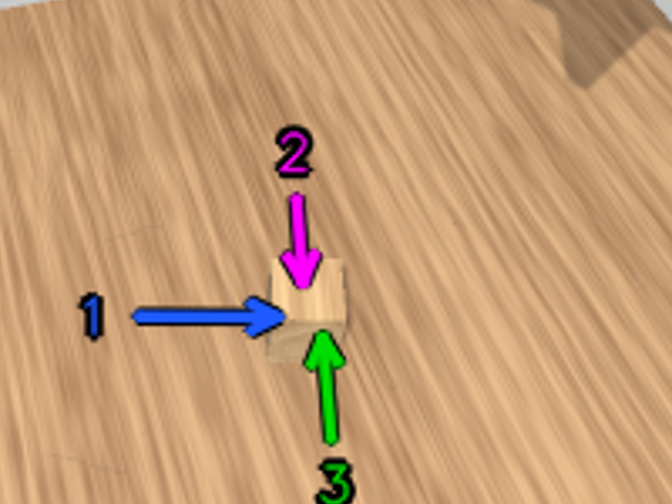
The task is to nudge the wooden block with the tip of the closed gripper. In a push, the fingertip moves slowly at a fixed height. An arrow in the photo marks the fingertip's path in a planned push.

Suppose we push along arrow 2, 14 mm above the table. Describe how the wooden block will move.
It slides along with almost no turn.
